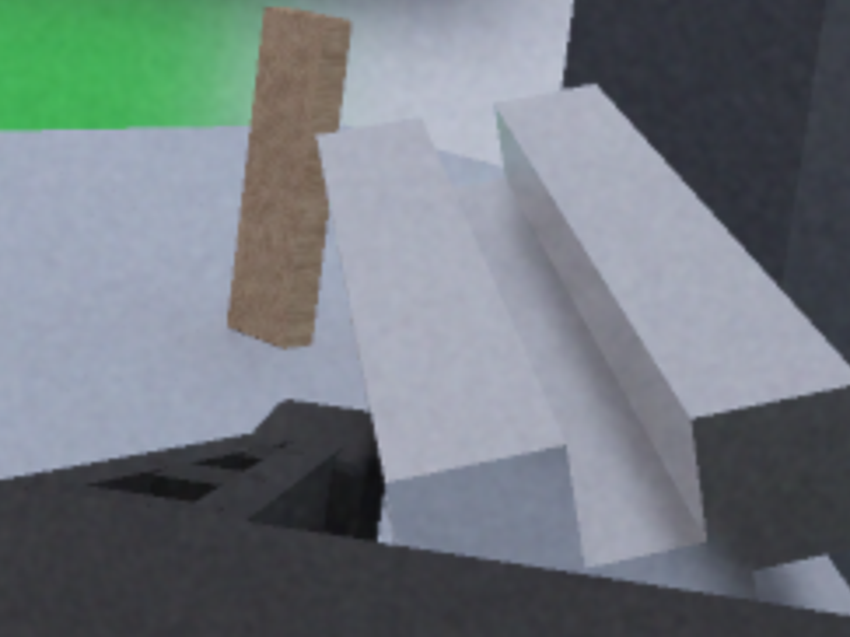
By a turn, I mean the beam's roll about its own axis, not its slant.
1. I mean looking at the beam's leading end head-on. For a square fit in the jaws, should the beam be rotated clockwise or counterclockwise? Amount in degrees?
Counterclockwise, 15.6°

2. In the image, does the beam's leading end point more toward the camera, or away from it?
Away

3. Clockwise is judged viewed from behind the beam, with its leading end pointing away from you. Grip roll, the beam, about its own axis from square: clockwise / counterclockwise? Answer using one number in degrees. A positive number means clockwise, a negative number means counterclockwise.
-15.6
